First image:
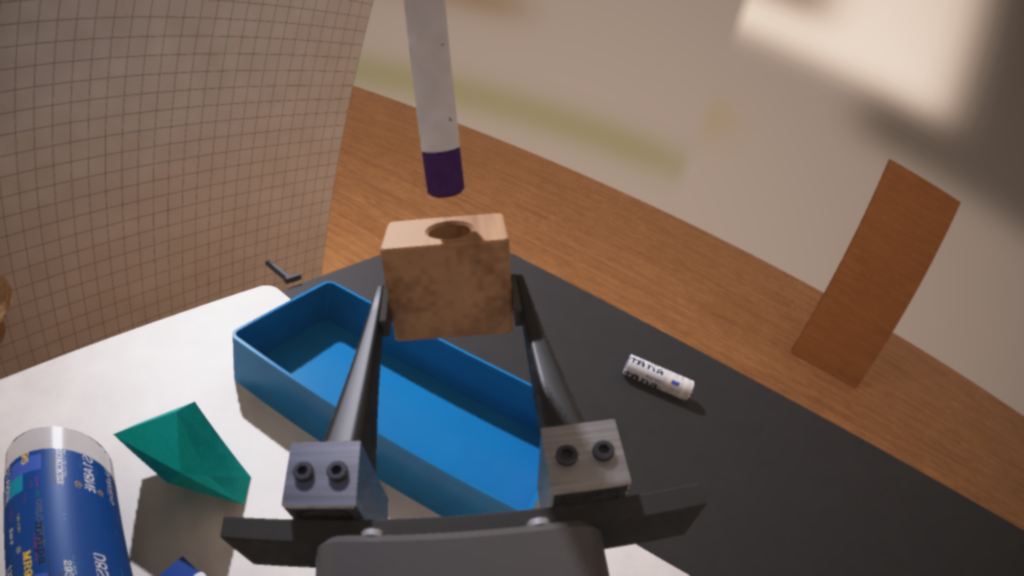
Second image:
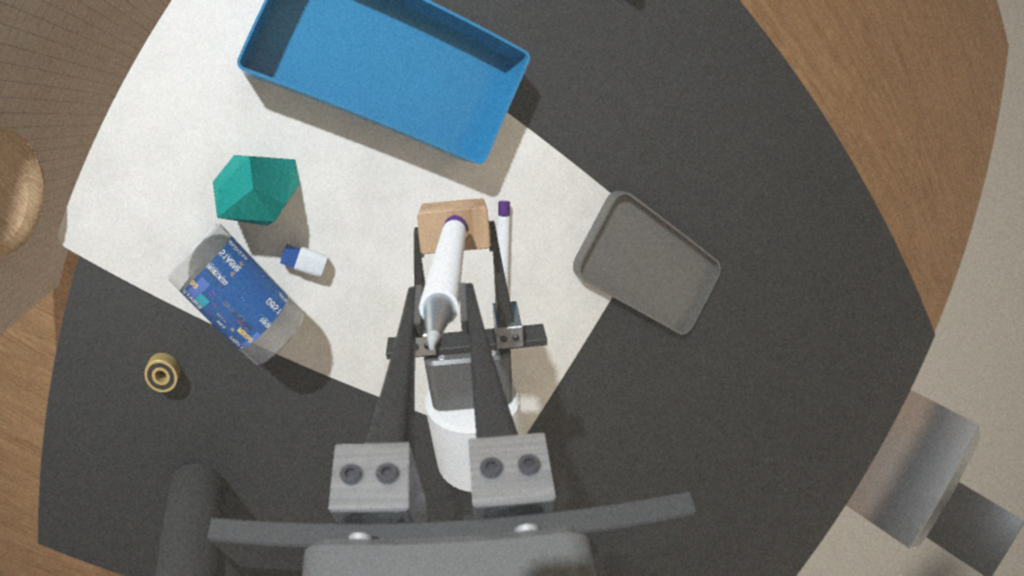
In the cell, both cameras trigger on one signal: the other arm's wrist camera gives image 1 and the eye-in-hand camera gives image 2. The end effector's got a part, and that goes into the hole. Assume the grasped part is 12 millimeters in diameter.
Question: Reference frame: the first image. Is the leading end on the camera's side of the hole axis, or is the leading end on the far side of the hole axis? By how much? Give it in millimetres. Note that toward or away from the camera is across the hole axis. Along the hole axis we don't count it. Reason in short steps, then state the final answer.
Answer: The first image: leading end at (446, 192), hole at (449, 229)
The second image: leading end at (455, 225), hole at (456, 230)
Let g be the gap along the axis, d the offset away from the first image's camera, and s the offset to the right in the first image
s ≈ 0.1 mm
In the first image it looks 11.8 mm out along the axis: 0.93 g + 0.37 d = 11.8
In the second image it looks -2.8 mm out along the axis: 0.21 g - 0.97 d - 0.14 s = -2.8
Solving: g = 10.6 mm, d = 5.2 mm
Final answer: 5.2 mm to the far side
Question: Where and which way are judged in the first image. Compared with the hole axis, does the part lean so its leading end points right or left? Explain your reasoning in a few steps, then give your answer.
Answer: Leading end at (446, 192)
50 mm back along its center line: (427, 35)
If it were straight, that would be at (434, 35)
The difference has a component of 6.4 px left
At about 3.39 px/mm, that's 6.4 / 3.39 = 1.9 mm
Its tail end leans asin(1.9 / 50) = 2° that way, so its leading end points right
Final answer: right
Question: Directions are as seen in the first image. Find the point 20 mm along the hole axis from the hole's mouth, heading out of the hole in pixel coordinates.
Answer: (443, 168)
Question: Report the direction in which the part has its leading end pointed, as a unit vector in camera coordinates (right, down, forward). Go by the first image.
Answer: [0.07, 0.87, 0.48]
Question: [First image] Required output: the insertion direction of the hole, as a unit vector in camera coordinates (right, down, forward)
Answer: [0.04, 0.88, 0.48]
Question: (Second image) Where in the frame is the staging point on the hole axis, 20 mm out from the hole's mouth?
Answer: (456, 239)
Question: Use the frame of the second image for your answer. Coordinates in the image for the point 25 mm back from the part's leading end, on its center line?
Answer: (453, 236)
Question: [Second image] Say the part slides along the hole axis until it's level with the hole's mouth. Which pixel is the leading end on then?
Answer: (455, 221)
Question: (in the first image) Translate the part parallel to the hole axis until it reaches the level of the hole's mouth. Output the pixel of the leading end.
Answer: (449, 223)
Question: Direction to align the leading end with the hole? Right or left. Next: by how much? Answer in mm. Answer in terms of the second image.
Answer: 0.5 mm right
